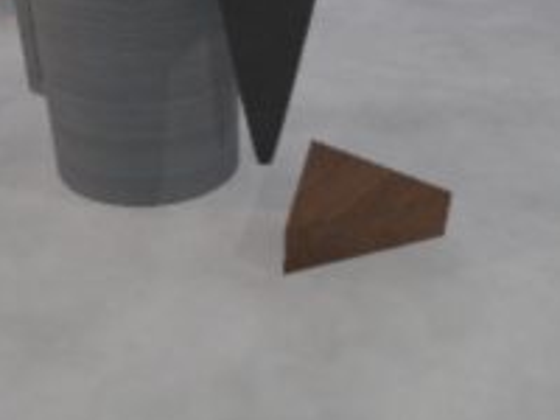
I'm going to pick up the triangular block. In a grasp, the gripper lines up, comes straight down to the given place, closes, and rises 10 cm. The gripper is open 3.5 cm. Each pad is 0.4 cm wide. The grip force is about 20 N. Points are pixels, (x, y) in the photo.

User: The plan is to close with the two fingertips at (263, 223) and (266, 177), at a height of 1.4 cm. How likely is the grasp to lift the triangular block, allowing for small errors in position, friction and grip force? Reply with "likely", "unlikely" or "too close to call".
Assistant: unlikely
